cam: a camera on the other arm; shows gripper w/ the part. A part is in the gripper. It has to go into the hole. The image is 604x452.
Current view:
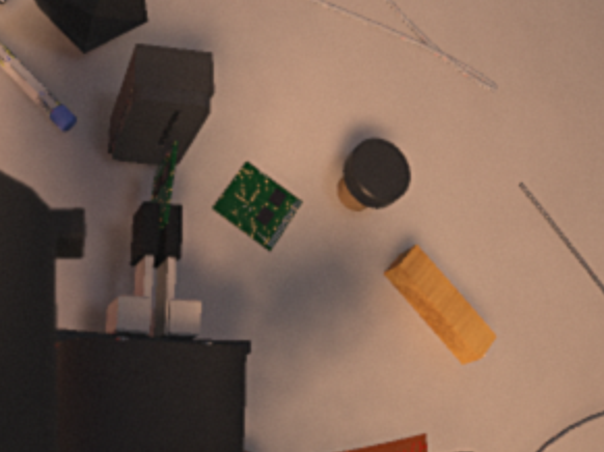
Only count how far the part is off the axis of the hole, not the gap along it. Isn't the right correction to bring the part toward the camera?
Yes
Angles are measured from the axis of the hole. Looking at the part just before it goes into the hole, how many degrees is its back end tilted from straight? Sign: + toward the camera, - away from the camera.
+4°
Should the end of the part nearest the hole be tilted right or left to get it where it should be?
left
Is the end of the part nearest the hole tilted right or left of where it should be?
right
